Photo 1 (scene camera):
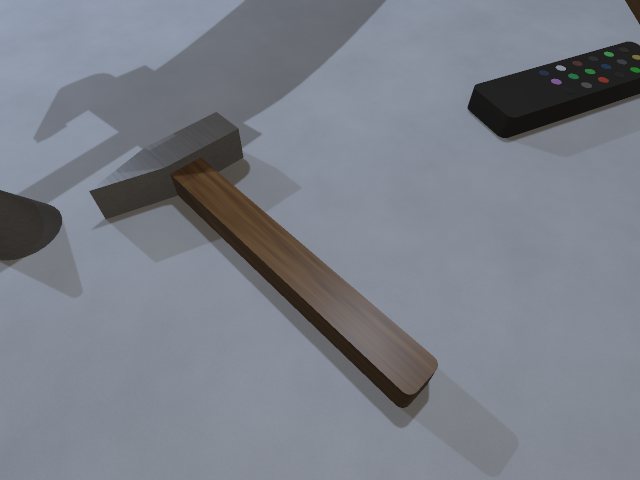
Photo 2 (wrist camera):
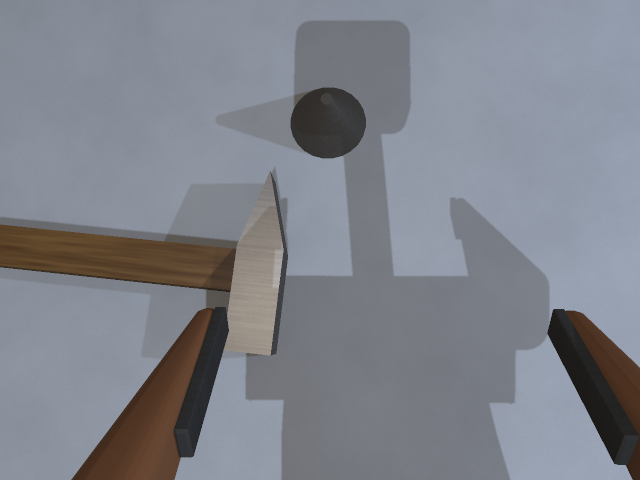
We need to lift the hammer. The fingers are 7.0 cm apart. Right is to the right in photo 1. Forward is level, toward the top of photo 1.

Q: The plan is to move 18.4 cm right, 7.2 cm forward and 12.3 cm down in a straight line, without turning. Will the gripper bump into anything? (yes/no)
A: no
